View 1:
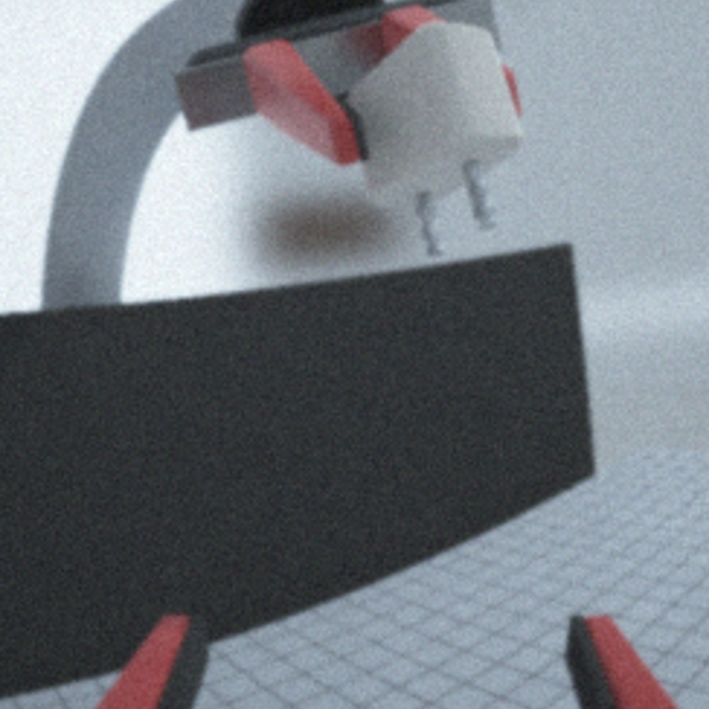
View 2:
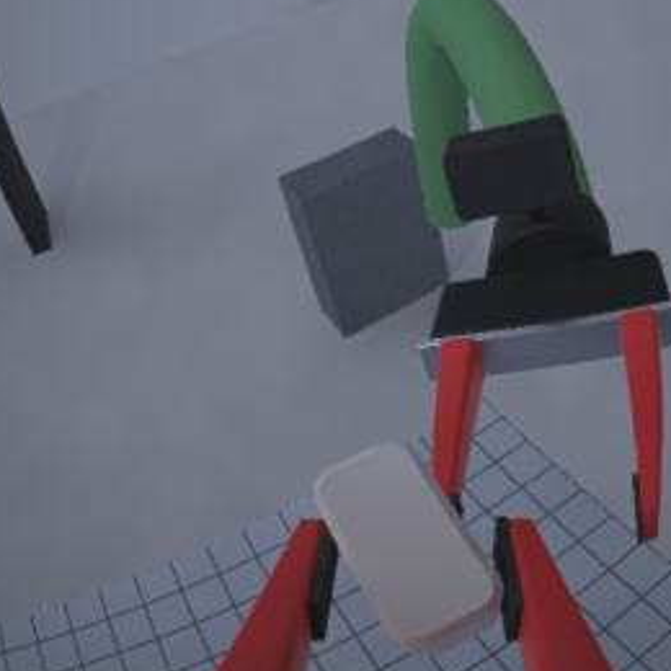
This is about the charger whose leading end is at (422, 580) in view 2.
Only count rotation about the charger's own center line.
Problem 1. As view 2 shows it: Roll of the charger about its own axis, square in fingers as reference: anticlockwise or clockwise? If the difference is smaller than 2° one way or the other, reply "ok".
anticlockwise

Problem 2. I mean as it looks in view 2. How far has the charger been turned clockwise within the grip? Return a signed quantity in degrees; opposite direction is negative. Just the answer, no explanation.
-29
